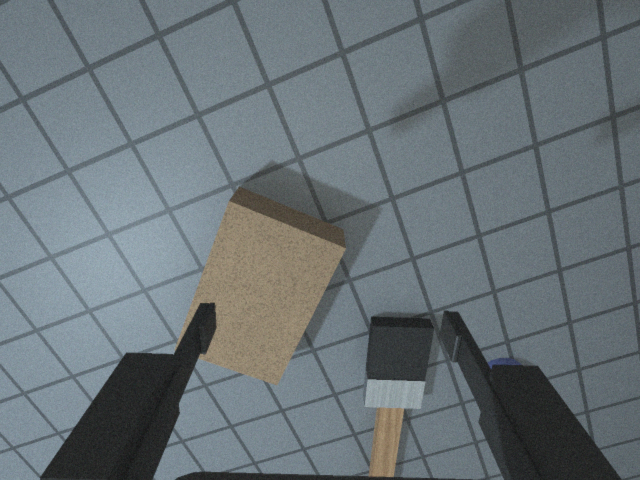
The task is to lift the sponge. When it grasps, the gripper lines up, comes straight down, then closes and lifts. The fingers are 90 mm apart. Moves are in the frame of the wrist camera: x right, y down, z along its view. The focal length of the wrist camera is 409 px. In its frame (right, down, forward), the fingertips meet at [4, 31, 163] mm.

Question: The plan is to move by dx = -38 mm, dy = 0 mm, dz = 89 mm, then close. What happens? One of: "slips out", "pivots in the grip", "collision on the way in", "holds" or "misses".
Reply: holds

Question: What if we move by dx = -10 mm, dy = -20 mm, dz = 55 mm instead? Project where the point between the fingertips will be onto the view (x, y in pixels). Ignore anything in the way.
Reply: [308, 262]

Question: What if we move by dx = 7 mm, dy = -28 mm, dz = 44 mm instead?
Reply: [341, 247]
